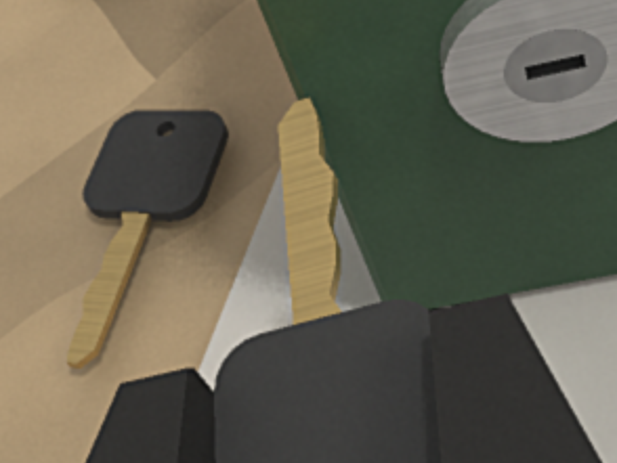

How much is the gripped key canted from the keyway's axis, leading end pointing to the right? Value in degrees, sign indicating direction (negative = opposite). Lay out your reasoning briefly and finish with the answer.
Leading end at [304, 104]
30 mm back along its center line: [323, 304]
If it were straight, that would be at [315, 300]
The difference has a component of 6.8 px to the right
At about 9.04 px/mm, that's 6.8 / 9.04 = 0.8 mm
Its tail end leans asin(0.8 / 30) = 2° that way, so its leading end points to the left
Final answer: -2
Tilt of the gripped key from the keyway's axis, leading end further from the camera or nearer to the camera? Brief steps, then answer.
If it were straight, the gripped key would be seen about 46° from end-on
It's seen about 48° from end-on
Its tail end leans 48 - 46 = 2° further from the camera, so its leading end points nearer to the camera
Final answer: nearer
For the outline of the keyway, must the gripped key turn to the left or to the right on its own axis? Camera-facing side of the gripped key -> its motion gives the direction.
right
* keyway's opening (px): [555, 66]
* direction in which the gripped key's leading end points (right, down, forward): [-0.05, -0.75, 0.66]
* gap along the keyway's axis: 1.1 mm
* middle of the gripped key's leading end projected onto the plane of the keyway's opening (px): [303, 98]
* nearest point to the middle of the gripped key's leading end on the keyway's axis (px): [556, 72]
